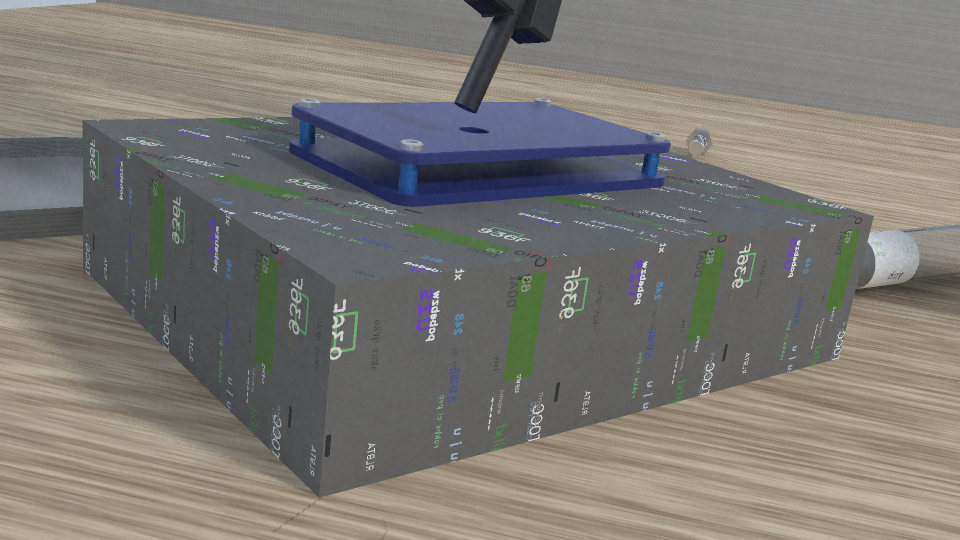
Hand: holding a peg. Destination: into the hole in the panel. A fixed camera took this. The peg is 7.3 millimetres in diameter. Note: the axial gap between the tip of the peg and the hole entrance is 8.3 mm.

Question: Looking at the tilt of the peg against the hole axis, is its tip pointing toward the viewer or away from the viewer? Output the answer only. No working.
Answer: toward

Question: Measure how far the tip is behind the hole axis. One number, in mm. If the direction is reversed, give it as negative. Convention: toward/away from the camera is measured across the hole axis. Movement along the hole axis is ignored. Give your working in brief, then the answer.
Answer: Tip at x=465, y=107, hole at x=473, y=130
Gap along the axis ≈ 8.3 mm
Pushed straight in, it lands at x=462, y=135
Its miss has a component of 6.8 px toward the viewer
Scale that way ≈ 0.62 px/mm
Offset = 6.8 / 0.62 = 11.0 mm
Final answer: -11.0
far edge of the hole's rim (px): x=474, y=127
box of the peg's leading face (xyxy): [453, 102, 476, 113]
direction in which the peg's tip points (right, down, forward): [-0.42, 0.91, -0.02]
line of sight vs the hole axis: 79°
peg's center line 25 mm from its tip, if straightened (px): x=474, y=21
